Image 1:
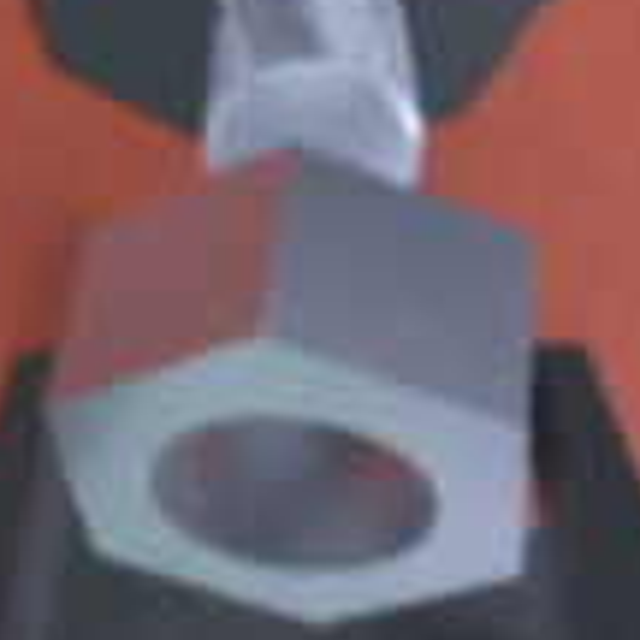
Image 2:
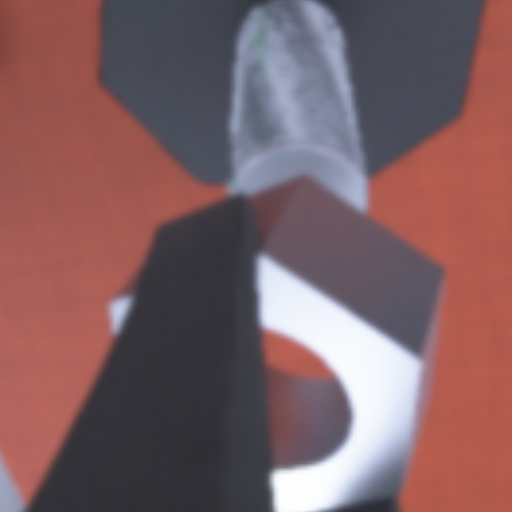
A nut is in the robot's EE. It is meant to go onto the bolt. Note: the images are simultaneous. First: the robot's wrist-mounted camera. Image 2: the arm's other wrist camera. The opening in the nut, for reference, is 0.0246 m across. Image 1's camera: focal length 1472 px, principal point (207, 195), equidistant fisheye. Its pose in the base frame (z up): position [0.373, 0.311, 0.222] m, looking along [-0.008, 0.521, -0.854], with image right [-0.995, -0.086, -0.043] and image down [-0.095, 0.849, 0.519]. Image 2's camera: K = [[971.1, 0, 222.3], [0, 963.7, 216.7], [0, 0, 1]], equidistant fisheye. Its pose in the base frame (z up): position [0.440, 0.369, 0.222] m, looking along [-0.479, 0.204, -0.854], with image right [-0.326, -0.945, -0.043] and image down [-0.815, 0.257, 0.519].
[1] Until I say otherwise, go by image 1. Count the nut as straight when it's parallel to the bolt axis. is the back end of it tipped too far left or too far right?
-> left
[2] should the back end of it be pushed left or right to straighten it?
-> right
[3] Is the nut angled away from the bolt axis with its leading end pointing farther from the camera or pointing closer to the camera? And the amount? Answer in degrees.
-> closer, 15°
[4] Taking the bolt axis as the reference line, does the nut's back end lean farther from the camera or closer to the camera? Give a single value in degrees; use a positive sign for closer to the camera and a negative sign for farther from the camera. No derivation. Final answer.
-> -15
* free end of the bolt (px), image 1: (313, 156)
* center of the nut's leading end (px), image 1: (319, 311)
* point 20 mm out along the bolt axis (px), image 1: (317, 259)
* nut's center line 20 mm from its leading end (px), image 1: (292, 496)
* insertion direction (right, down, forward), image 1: [0.04, -0.52, 0.85]
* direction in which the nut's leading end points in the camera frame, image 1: [0.16, -0.72, 0.67]
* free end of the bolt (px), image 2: (298, 206)
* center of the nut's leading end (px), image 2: (303, 310)
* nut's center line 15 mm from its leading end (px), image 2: (272, 375)
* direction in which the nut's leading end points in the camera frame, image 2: [0.33, -0.49, 0.81]
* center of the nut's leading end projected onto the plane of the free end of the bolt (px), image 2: (298, 206)
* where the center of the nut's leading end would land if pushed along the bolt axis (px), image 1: (313, 155)
